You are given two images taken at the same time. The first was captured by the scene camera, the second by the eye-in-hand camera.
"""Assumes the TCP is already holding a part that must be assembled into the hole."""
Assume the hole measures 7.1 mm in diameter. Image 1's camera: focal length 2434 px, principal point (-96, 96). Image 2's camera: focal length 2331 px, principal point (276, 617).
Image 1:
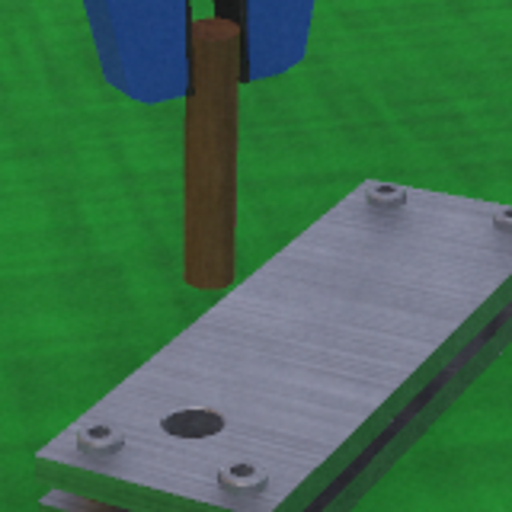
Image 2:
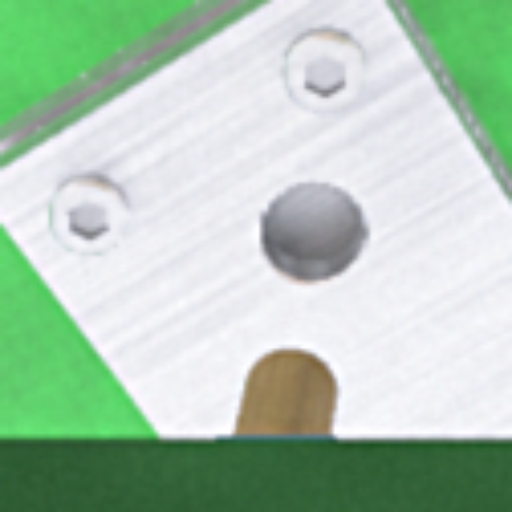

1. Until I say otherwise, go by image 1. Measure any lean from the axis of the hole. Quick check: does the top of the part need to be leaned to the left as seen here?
Yes.

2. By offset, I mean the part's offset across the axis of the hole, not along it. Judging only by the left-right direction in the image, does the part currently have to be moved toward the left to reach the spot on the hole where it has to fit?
Yes

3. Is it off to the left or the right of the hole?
right

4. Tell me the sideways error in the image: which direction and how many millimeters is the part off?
Right, 2 mm

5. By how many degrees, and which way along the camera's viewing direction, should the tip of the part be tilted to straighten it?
5° toward the camera

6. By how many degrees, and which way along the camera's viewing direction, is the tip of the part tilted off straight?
5° away from the camera

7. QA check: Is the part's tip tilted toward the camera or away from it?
The tip is tilted 5° away from the camera.
